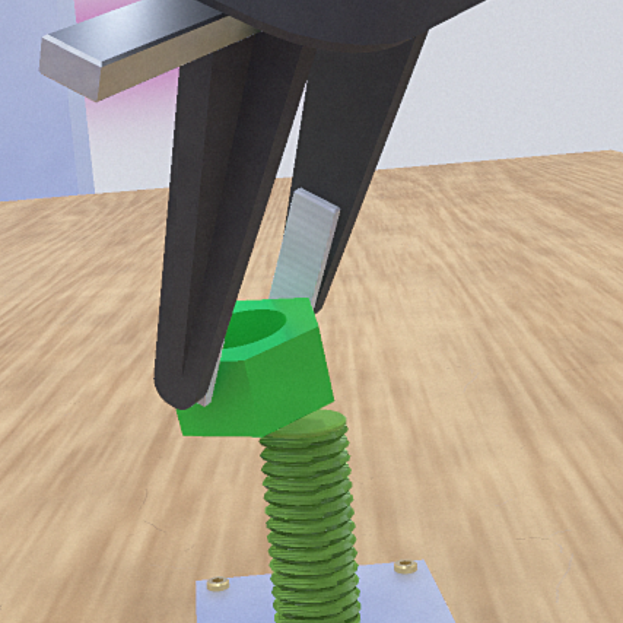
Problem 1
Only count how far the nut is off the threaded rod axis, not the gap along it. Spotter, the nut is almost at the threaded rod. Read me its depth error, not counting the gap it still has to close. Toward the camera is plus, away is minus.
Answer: +6.0 mm
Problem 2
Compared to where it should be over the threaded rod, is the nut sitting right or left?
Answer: left
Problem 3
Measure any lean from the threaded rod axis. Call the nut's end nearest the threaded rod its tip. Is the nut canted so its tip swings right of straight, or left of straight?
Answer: Right
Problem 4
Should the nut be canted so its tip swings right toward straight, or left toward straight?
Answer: Left
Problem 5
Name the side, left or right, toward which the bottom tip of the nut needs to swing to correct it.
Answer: left
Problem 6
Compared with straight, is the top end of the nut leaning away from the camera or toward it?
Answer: Toward
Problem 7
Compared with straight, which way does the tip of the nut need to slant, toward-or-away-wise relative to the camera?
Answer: Toward the camera
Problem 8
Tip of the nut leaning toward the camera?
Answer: No
